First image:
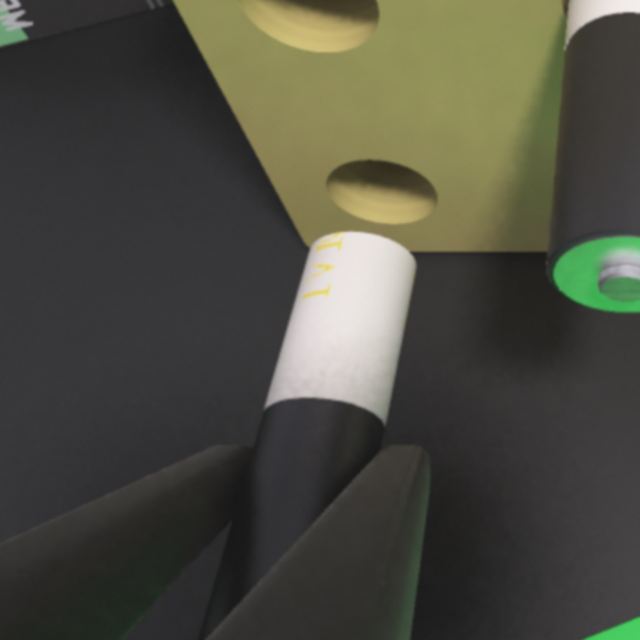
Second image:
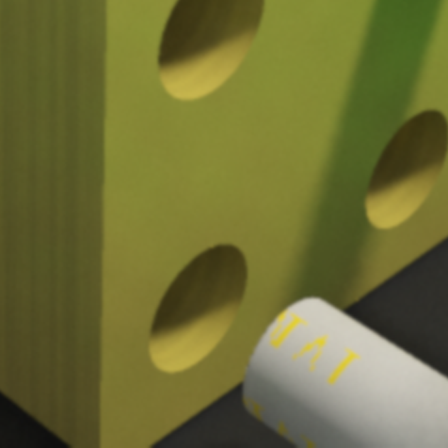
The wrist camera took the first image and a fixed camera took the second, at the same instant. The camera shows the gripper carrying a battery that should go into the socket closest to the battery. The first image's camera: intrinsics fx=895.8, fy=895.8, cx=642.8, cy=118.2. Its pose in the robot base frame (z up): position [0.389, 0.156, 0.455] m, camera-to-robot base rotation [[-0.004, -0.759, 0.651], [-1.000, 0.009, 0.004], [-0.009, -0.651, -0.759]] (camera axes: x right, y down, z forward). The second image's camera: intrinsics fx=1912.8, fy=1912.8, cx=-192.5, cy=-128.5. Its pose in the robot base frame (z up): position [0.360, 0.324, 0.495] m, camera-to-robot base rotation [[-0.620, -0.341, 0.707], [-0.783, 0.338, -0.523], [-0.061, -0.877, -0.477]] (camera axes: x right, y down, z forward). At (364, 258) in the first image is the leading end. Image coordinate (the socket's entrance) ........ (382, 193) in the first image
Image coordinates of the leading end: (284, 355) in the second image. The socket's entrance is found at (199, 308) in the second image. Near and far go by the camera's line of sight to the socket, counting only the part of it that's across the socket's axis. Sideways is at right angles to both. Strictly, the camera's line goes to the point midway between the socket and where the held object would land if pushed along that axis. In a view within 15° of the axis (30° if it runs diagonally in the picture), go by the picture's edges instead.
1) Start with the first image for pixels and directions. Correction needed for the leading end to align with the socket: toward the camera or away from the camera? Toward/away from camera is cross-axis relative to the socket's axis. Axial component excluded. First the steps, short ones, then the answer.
The first image: leading end at (364, 258), socket at (382, 193)
The second image: leading end at (284, 355), socket at (199, 308)
Let g be the gap along the axis, d the offset away from the first image's camera, and s the offset to the right in the first image
s ≈ -0.4 mm
In the first image it looks 9.2 mm out along the axis: 0.83 g + 0.56 d = 9.2
In the second image it looks -0.9 mm across the axis (down is positive): 0.88 d - 0.48 s = -0.9
Solving: g = 11.9 mm, d = -1.2 mm
Answer: Away
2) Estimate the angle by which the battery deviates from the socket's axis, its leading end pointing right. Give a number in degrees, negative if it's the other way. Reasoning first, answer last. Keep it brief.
Leading end at (364, 258)
30 mm back along its center line: (310, 480)
If it were straight, that would be at (310, 480)
The difference has a component of 0.0 px left
At about 8.97 px/mm, that's 0.0 / 8.97 = 0.0 mm
Its rear end leans asin(0.0 / 30) = 0° that way
Answer: 0
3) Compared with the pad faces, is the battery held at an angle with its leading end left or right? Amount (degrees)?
0 degrees
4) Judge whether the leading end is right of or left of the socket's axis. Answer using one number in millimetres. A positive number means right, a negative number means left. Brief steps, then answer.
Leading end at (364, 258), socket at (382, 193)
Gap along the axis ≈ 12.0 mm
Pushed straight in, it lands at (380, 188)
Its miss has a component of 2.7 px left
Scale that way ≈ 7.03 px/mm
Offset = 2.7 / 7.03 = 0.4 mm
Answer: -0.4
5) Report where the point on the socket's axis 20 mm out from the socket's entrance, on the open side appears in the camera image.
(353, 315)
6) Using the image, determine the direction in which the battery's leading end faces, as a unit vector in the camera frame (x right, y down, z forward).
[0.00, -0.76, 0.65]
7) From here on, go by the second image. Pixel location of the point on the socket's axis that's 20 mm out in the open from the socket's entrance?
(344, 405)
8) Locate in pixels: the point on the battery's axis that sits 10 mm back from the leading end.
(360, 406)
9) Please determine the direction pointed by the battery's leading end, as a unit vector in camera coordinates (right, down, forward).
[-0.61, -0.34, 0.71]
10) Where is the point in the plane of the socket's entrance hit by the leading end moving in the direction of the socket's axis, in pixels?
(200, 299)
